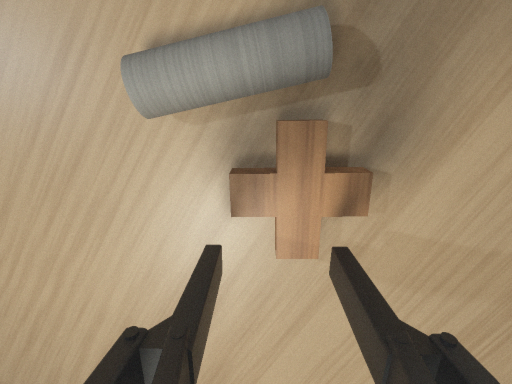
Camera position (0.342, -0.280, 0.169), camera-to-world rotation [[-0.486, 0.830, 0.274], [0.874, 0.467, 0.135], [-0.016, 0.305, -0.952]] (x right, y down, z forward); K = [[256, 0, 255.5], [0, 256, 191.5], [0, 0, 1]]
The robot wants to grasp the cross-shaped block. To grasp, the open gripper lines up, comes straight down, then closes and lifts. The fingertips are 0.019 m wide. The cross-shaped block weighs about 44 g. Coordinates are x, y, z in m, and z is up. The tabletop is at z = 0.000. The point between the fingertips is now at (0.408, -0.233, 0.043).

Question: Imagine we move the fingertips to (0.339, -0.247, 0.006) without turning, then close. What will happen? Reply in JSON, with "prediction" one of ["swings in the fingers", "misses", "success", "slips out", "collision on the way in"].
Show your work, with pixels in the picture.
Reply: Open fingertips: (259, 132) and (357, 133)
Their height above the table: 0.006 m
Way in: clear.
The fingers overlap it by 0.011 m from their tips.
Width at the pads: 0.029 m
Once gripped, the pads press on it head-on.
Weight: about 44 g
Center of mass: (298, 191), 0.039 m horizontally from the middle of where it's gripped
The pads can hold that.
Answer: {"prediction": "success"}

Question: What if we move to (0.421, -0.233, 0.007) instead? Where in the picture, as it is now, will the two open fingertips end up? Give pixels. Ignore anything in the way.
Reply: (221, 244) and (306, 246)

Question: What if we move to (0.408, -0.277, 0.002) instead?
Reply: (173, 199) and (261, 200)
